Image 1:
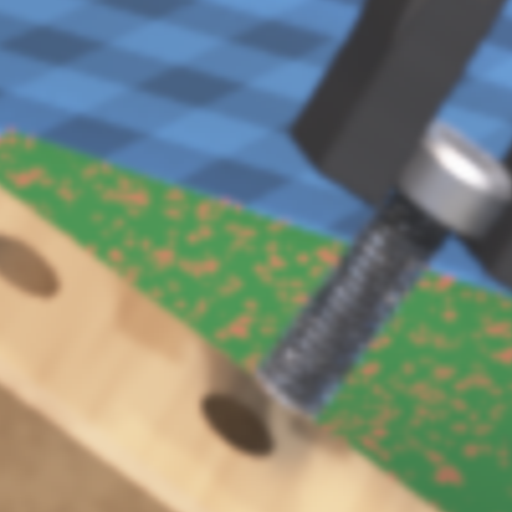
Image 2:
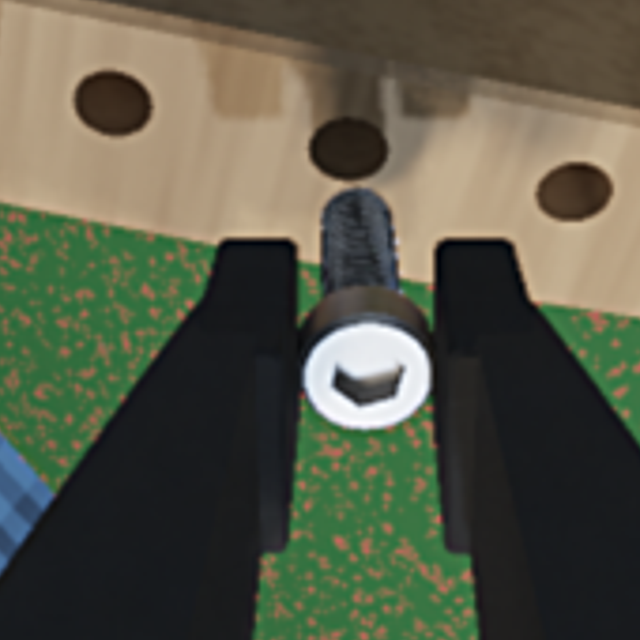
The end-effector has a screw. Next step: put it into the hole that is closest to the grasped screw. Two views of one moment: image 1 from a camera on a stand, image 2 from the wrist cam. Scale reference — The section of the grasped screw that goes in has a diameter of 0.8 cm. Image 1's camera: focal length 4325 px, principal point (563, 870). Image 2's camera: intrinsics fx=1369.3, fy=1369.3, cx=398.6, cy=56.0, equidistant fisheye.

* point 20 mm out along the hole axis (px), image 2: (346, 273)
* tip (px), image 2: (356, 218)
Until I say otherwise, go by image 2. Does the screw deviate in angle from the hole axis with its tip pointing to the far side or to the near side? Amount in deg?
13° to the far side
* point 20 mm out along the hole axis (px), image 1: (348, 283)
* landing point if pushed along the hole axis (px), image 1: (243, 448)
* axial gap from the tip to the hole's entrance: 7.6 mm
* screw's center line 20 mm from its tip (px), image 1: (404, 235)
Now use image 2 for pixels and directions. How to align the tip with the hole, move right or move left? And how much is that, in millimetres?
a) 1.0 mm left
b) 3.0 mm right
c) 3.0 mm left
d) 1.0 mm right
a
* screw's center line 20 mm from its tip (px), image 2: (363, 316)
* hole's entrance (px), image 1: (237, 425)
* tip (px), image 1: (285, 394)
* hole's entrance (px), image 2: (348, 150)
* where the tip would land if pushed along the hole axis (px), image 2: (356, 174)
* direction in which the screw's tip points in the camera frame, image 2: [-0.06, -0.36, 0.93]
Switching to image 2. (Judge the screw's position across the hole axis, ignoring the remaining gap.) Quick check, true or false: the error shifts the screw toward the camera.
False
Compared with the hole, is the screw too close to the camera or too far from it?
Too far
